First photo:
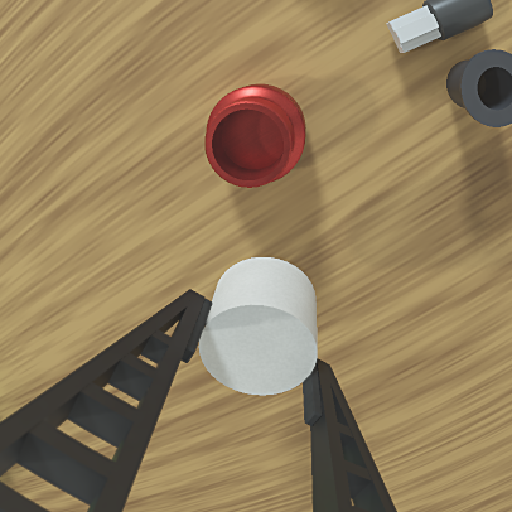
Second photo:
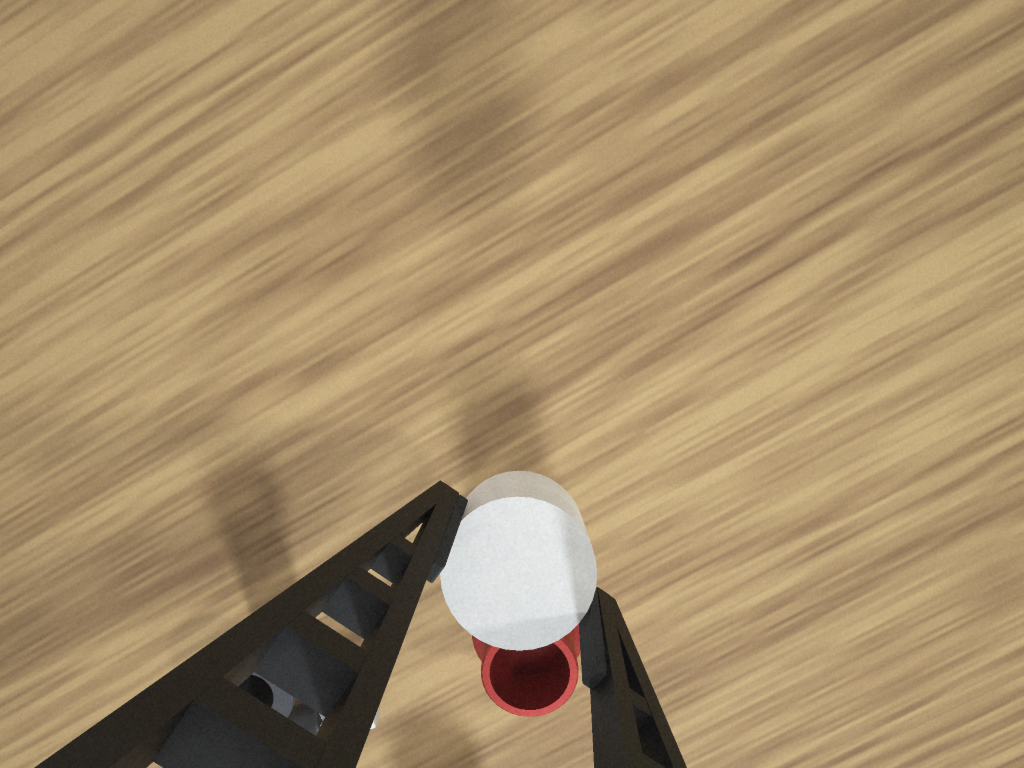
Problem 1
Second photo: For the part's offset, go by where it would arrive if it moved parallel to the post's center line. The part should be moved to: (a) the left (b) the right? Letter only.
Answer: b
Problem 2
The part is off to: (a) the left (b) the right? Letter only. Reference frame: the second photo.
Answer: a
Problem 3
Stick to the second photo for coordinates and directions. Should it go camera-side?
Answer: No.
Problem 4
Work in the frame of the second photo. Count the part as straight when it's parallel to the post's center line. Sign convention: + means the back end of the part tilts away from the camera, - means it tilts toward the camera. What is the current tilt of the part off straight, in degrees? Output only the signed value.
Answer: -5
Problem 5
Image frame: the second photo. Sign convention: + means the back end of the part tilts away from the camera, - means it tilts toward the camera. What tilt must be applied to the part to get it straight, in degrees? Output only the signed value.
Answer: +5
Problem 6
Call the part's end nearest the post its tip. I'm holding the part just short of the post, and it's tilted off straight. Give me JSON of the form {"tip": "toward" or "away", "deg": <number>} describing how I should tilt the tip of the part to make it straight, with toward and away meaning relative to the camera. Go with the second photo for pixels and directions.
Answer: {"tip": "toward", "deg": 5}
